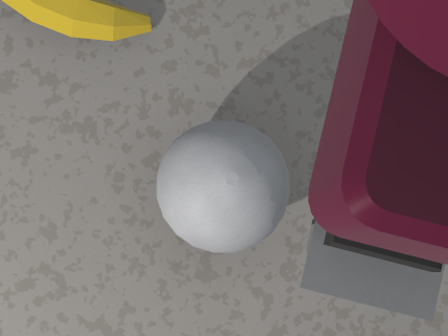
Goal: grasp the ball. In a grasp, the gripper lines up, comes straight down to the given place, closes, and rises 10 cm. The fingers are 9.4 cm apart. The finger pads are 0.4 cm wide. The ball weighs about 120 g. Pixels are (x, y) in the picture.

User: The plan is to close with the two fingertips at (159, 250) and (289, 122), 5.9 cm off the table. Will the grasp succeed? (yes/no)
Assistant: no
